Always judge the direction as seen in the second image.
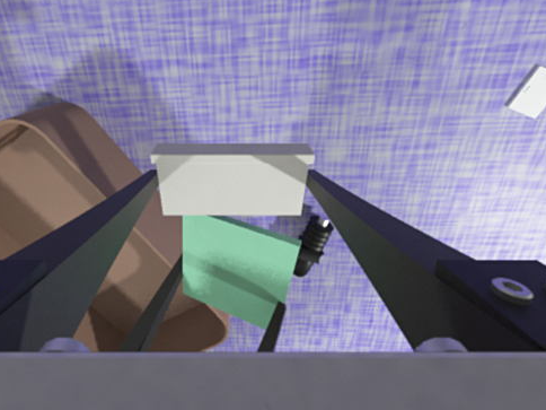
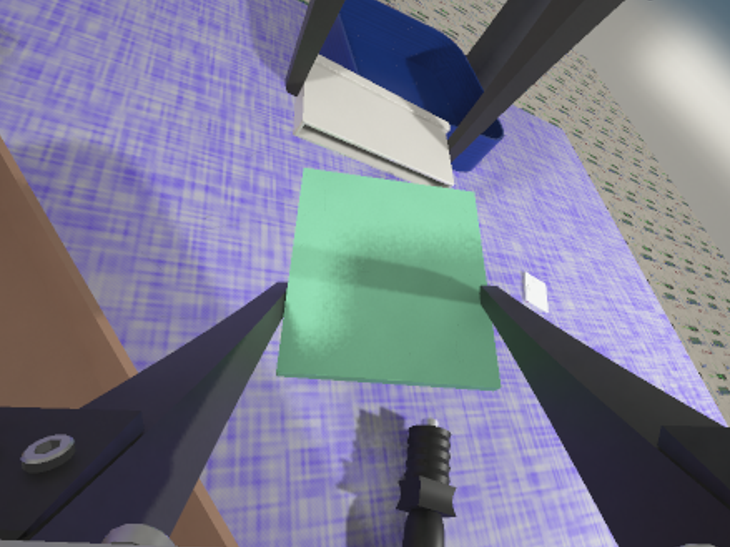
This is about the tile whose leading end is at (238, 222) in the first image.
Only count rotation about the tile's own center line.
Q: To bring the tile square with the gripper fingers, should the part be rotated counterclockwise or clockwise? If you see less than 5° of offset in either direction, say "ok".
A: Counterclockwise
